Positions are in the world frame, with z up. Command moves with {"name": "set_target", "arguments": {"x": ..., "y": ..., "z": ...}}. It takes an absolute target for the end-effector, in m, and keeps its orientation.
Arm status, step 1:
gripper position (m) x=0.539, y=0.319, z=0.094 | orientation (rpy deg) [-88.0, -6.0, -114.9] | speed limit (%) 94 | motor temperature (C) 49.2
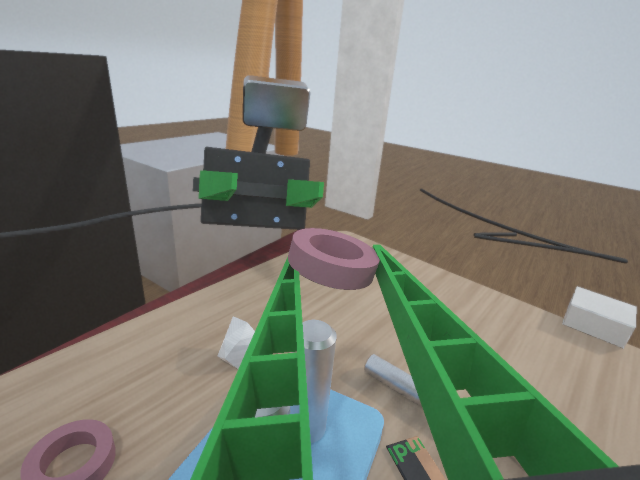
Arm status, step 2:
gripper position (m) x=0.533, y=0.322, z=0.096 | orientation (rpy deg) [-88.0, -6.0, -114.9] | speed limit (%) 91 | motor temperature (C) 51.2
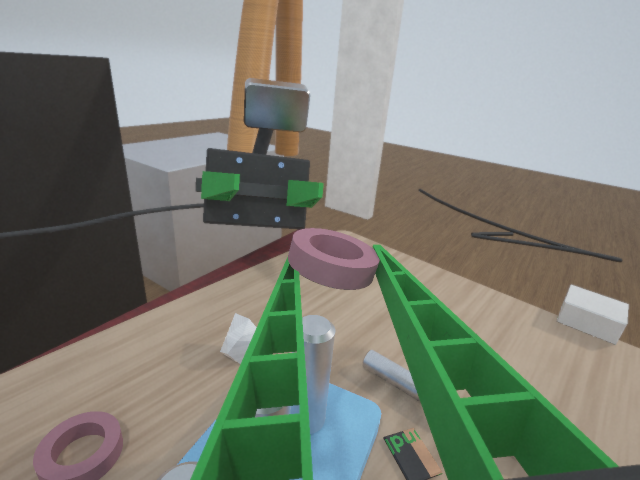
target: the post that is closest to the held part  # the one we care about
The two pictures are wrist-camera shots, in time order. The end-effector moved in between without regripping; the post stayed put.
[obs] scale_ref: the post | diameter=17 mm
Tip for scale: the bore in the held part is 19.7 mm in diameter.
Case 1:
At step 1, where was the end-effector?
x=0.539, y=0.319, z=0.094

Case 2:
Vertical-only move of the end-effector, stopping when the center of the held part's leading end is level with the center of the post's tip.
{"name": "set_target", "arguments": {"x": 0.533, "y": 0.322, "z": 0.068}}
